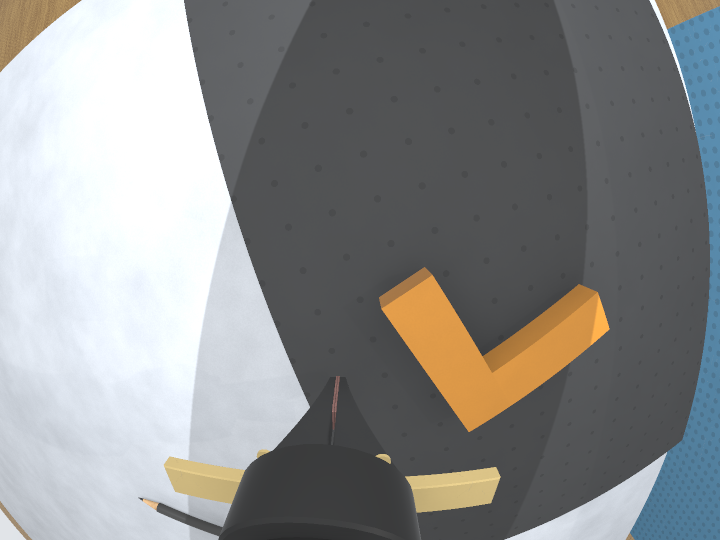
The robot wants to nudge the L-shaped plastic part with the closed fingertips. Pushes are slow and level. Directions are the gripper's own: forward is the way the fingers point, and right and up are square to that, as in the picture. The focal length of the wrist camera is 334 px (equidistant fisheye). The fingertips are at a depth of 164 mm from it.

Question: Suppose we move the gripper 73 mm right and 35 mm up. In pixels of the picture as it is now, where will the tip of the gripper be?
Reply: (484, 319)

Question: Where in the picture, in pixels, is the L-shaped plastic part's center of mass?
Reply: (497, 351)

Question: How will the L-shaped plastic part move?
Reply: It slides, and turns clockwise by about 25° (seen from above).

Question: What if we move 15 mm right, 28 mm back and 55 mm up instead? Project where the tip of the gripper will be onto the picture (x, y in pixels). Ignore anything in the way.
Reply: (371, 297)

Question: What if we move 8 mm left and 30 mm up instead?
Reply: (320, 331)

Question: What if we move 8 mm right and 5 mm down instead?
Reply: (354, 391)

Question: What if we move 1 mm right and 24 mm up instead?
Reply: (338, 341)

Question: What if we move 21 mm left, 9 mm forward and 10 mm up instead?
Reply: (298, 359)
